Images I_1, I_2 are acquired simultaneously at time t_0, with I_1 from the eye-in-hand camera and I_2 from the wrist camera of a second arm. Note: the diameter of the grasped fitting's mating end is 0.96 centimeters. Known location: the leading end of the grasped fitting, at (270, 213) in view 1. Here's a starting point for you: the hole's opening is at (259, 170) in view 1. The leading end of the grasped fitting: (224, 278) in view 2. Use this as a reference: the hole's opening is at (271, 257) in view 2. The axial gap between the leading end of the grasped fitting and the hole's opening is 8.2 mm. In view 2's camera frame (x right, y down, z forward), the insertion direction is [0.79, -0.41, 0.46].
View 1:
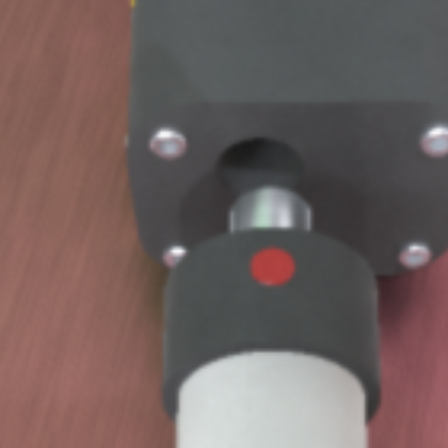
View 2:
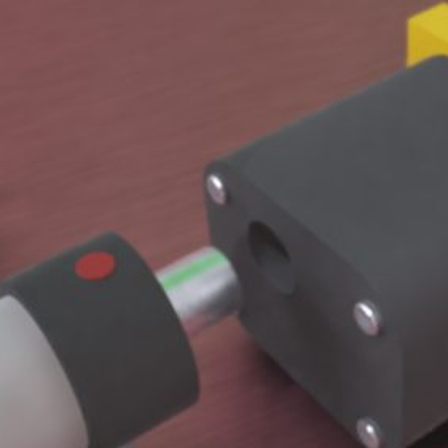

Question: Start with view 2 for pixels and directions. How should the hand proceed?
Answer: Shift the grasped fitting 2.3 mm to the far side. Then push it straight in.
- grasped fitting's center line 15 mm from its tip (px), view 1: (271, 320)
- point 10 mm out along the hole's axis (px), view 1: (260, 237)
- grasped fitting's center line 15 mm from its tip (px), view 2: (122, 332)
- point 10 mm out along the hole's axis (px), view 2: (209, 290)
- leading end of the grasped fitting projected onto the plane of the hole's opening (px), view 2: (275, 250)
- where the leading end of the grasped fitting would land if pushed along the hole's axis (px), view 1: (269, 158)
